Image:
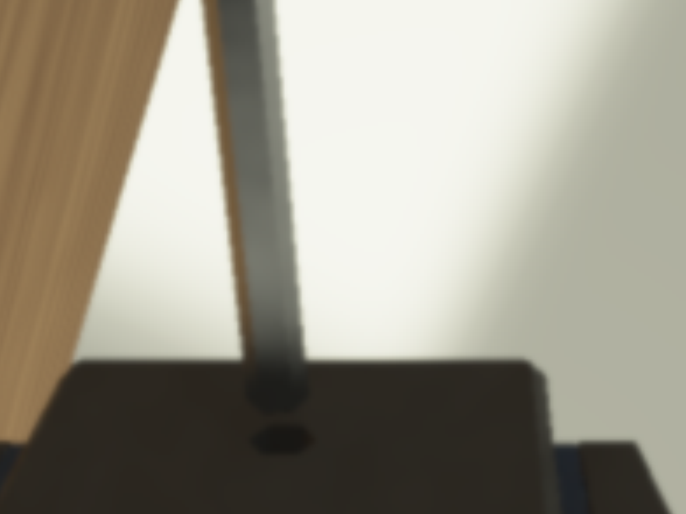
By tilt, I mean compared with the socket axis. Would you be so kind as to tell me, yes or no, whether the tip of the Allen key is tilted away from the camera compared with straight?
Yes

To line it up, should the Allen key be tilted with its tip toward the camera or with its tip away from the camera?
Tilt it 4.1° with its tip toward the camera.
